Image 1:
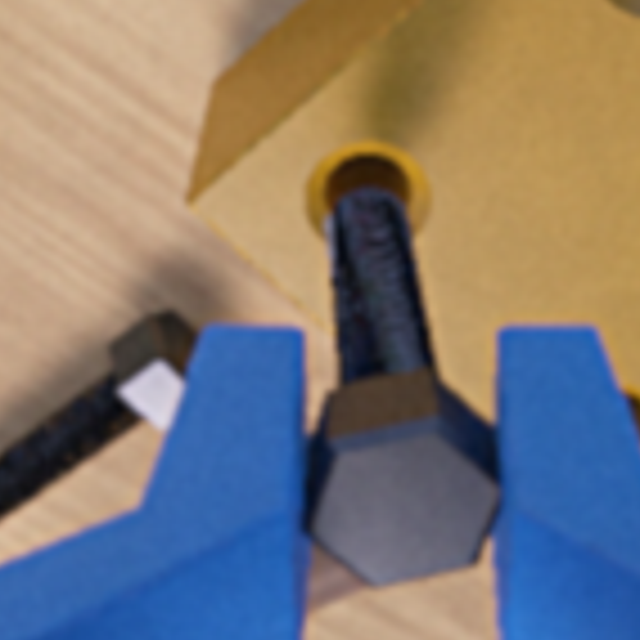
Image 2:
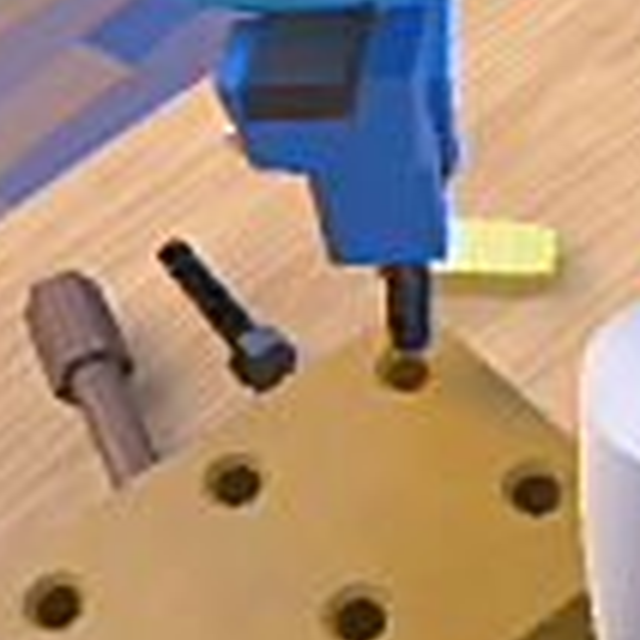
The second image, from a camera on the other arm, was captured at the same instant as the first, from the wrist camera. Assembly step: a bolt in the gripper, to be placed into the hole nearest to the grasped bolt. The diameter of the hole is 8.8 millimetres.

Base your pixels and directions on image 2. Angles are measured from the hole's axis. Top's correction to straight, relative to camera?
3° away from the camera.
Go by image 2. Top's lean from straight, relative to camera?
3° toward the camera.
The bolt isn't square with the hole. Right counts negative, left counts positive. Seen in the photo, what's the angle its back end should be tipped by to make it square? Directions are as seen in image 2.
3°
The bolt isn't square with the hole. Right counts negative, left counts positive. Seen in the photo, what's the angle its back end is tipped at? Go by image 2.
-3°
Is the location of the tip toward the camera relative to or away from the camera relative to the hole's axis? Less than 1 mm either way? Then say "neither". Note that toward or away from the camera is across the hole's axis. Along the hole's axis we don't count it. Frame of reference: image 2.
neither
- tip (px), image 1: (368, 226)
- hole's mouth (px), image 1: (367, 200)
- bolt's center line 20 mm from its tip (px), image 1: (381, 324)
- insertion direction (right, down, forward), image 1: [-0.03, -0.37, 0.93]
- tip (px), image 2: (410, 338)
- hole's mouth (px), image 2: (407, 367)
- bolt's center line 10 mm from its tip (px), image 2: (408, 302)
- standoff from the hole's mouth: 7.9 mm
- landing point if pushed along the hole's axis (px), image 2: (413, 367)
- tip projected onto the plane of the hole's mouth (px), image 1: (367, 189)
